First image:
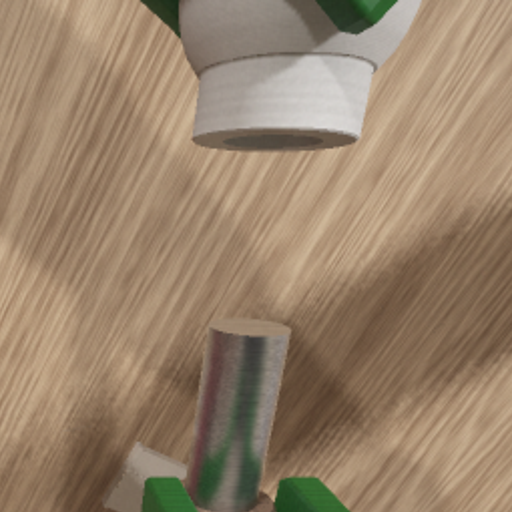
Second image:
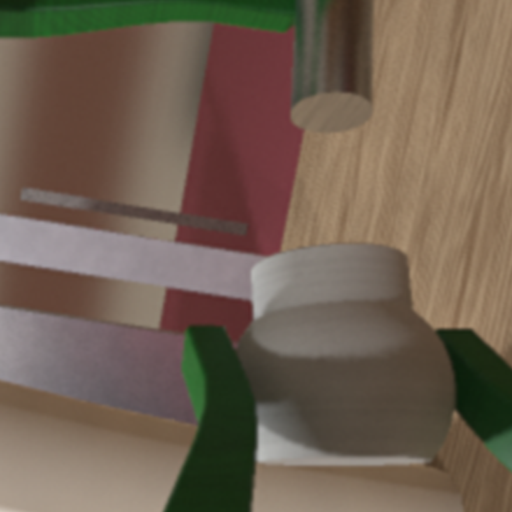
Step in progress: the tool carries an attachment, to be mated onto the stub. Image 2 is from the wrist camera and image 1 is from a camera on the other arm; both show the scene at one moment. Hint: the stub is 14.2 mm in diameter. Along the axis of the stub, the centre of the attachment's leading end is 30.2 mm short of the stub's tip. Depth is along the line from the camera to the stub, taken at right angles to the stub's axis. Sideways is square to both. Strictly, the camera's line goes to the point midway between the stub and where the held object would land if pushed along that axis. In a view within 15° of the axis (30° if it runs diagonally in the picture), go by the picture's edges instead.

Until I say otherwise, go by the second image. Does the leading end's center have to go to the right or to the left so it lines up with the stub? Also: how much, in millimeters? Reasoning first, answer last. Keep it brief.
Leading end at [327, 265], stub at [331, 113]
Gap along the axis ≈ 30.2 mm
Pushed straight on, it lands at [331, 109]
Its miss has a component of 0.8 px to the right
Scale that way ≈ 5.86 px/mm
Offset = 0.8 / 5.86 = 0.1 mm
=> Left, 0.1 mm
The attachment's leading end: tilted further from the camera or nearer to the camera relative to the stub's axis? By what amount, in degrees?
Nearer, 4 degrees
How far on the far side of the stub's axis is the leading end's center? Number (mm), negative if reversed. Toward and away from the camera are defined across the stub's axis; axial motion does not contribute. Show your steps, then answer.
The second image: leading end at [327, 265], stub at [331, 113]
The first image: leading end at [272, 141], stub at [249, 326]
Let g be the gap along the axis, d the offset away from the second image's camera, and s the offset to the right in the second image
s ≈ 0.1 mm
In the second image it looks 25.2 mm out along the axis: 0.86 g + 0.51 d = 25.2
In the first image it looks -1.3 mm across the axis (right is positive): 0.75 d - 0.66 s = -1.3
Solving: g = 30.3 mm, d = -1.6 mm
=> -1.6
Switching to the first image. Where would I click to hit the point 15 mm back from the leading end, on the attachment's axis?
[289, 35]
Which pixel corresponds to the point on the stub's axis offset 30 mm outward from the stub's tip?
[280, 143]
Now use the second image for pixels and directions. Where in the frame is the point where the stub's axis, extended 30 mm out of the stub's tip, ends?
[326, 267]
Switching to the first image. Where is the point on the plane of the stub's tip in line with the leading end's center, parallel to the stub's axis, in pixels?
[241, 327]
